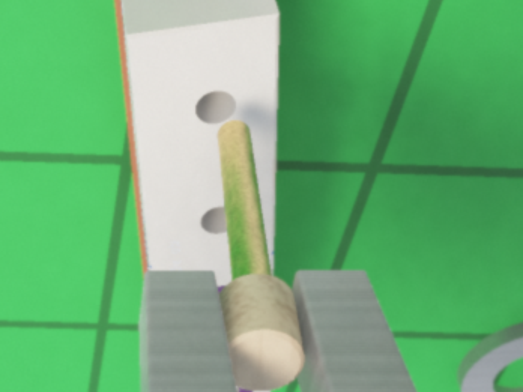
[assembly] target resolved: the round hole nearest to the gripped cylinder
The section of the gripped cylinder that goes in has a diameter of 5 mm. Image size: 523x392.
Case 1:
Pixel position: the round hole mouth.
x=215, y=107
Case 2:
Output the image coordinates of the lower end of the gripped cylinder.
x=233, y=134
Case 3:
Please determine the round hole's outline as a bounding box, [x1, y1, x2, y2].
[195, 90, 235, 124]
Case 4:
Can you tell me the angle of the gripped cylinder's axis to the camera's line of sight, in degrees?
30 deg
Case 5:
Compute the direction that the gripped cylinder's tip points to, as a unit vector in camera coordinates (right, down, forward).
[0.09, -0.63, 0.77]
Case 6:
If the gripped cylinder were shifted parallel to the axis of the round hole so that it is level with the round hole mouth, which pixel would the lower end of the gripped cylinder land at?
x=225, y=97
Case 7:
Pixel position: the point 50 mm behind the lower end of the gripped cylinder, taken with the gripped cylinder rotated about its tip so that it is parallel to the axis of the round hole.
x=289, y=387
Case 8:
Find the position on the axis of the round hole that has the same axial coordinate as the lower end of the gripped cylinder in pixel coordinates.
x=223, y=144
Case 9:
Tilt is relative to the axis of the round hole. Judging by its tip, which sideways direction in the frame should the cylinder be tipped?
Left
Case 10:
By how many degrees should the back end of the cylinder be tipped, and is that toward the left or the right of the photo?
3°, toward the right.
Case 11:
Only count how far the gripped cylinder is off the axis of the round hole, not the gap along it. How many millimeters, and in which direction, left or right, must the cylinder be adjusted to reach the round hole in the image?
1.9 mm, left
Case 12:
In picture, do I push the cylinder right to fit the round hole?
No
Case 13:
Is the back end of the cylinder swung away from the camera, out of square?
No
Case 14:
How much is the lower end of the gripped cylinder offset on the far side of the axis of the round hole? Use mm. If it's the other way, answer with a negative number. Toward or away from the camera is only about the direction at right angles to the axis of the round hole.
-1.4
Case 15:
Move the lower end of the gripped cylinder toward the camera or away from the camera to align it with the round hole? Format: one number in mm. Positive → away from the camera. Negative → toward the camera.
1.4
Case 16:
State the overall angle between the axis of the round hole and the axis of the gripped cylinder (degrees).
10 deg
